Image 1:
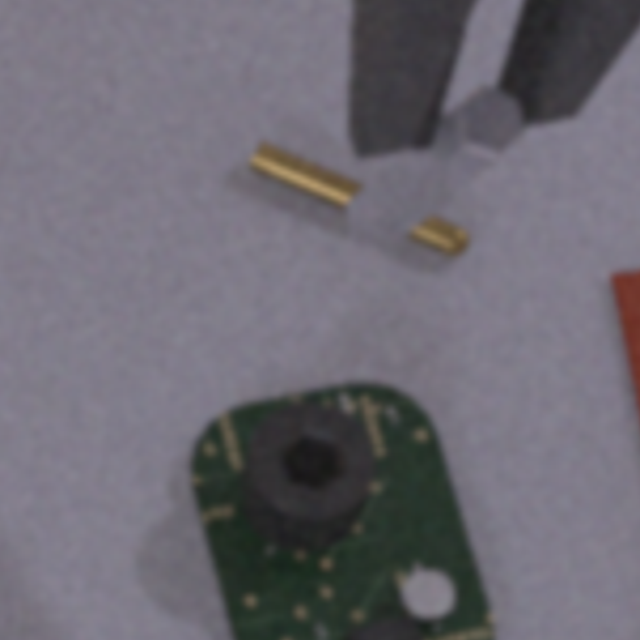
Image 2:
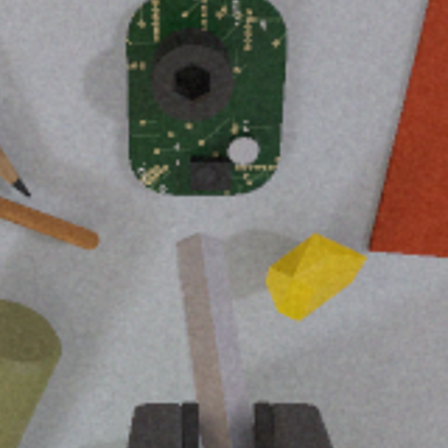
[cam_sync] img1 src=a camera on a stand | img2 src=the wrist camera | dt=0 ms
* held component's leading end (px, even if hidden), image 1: [376, 218]
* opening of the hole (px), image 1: [312, 459]
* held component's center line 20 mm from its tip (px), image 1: [426, 176]
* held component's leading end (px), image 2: [198, 246]
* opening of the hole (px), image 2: [192, 84]
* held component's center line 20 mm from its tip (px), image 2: [212, 343]
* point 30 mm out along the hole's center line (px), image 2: [195, 141]
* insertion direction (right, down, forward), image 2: [0.00, -0.54, 0.84]
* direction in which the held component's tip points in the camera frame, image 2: [-0.09, -0.76, 0.64]
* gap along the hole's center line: 69 mm
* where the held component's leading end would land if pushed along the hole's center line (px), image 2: [190, 87]
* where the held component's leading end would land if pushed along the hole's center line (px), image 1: [310, 464]
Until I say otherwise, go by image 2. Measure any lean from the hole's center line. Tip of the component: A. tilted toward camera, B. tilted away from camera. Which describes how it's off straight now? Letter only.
A
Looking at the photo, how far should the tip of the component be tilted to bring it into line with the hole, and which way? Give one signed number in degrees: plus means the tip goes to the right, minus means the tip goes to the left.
4.0°
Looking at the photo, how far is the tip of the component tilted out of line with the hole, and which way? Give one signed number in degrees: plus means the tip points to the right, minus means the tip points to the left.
-4.0°
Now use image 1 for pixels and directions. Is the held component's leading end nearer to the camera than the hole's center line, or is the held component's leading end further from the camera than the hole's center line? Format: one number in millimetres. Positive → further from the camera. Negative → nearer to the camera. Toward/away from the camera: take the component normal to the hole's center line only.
-1
